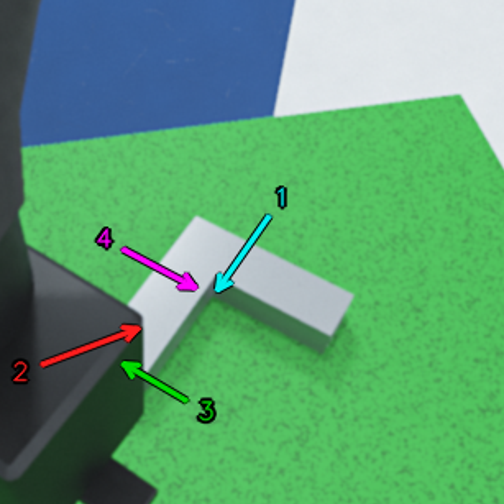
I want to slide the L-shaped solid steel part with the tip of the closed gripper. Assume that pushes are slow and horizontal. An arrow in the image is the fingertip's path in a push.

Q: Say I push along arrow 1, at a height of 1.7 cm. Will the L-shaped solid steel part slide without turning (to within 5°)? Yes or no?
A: Yes
